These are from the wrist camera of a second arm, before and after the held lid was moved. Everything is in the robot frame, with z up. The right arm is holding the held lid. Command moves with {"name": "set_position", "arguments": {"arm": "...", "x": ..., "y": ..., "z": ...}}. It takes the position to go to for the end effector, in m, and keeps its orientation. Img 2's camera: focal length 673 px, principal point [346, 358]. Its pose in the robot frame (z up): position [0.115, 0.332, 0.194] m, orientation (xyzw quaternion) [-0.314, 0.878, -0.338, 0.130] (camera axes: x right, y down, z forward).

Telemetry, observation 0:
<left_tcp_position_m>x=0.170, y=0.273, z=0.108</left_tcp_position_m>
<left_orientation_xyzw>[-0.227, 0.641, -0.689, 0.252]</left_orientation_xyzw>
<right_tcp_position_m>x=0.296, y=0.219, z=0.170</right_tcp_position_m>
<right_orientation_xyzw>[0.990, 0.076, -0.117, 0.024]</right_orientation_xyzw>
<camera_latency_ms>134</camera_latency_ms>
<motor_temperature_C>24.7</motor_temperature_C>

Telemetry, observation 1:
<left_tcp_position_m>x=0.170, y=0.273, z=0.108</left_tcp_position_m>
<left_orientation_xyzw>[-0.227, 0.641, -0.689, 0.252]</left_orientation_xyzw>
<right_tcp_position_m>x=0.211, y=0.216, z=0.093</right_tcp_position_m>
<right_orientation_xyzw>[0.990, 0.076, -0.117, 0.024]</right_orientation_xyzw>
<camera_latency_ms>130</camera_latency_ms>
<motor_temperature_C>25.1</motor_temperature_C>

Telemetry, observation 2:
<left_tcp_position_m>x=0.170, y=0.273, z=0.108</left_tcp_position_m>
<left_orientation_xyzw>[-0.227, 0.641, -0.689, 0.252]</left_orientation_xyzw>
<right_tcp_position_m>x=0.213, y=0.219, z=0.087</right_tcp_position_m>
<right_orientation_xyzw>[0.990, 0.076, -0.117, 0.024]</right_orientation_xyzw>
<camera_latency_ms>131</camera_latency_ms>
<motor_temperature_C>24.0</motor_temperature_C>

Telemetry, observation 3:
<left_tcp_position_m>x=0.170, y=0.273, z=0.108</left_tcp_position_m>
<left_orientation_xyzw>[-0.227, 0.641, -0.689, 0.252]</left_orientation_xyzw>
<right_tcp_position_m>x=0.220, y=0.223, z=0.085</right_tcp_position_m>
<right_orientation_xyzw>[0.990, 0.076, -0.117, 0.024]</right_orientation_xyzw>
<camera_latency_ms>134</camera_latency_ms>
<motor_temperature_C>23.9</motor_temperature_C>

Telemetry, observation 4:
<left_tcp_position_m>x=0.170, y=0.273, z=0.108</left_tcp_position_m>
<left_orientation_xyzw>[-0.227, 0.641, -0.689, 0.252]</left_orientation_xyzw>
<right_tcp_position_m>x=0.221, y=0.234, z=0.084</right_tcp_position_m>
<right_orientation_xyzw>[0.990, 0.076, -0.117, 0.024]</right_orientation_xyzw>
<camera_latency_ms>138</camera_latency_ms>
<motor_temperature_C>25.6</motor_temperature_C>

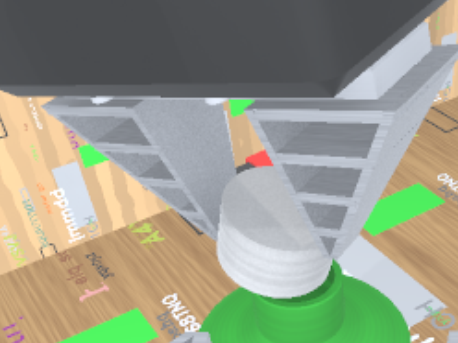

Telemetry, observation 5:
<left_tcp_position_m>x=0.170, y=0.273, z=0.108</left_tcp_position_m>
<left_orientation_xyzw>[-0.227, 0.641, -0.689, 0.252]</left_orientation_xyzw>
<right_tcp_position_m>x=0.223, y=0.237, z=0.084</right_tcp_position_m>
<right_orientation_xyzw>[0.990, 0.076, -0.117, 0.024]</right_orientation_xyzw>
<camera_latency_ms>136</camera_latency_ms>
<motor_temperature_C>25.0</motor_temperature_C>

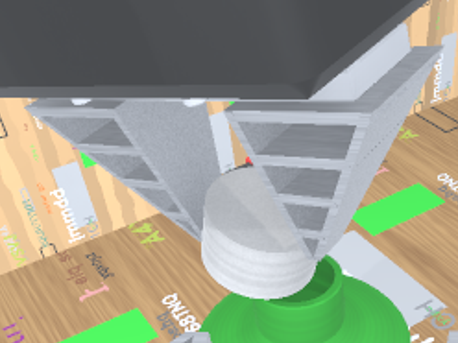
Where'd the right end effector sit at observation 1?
x=0.211, y=0.216, z=0.093

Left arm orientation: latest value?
[-0.227, 0.641, -0.689, 0.252]
